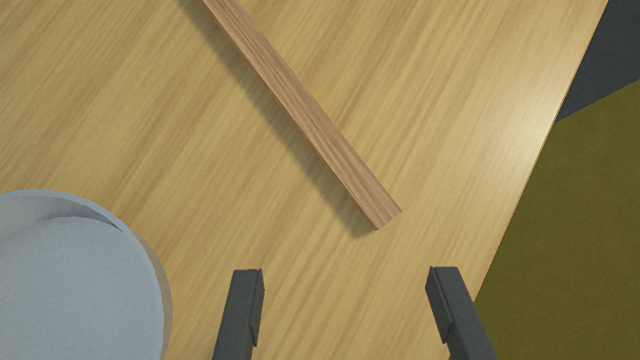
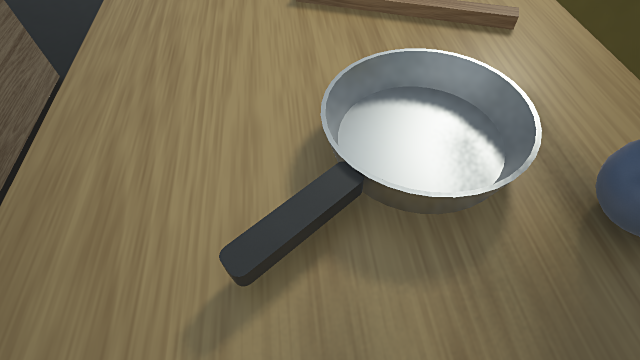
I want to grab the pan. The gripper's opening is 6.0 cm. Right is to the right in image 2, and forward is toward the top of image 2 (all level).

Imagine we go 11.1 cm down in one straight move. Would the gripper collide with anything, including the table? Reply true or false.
true
